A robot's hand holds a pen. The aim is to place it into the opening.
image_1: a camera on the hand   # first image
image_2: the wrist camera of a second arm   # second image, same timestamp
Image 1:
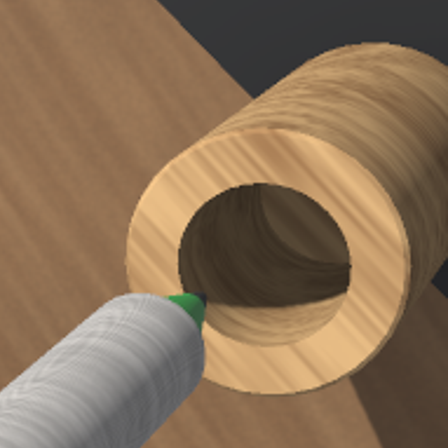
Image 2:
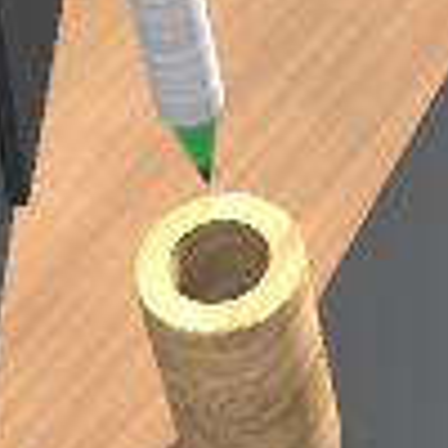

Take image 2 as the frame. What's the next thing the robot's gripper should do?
It's lined up and straight, so guide it straight in.

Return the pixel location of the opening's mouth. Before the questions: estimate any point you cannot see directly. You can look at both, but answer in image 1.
(262, 265)

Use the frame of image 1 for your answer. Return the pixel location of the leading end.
(201, 297)

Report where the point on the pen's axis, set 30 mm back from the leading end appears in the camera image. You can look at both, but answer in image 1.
(88, 404)

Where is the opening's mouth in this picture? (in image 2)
(218, 261)

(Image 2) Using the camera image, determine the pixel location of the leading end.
(207, 179)

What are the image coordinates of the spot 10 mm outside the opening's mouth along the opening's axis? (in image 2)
(208, 216)

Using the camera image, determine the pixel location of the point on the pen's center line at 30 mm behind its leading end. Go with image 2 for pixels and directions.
(173, 31)

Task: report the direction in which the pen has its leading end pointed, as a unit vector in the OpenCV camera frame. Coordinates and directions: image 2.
[0.03, 0.72, 0.69]

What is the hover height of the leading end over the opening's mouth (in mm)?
16 mm

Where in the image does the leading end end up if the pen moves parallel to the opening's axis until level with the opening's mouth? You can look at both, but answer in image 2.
(224, 251)

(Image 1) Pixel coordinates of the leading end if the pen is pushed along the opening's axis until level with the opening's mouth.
(249, 250)
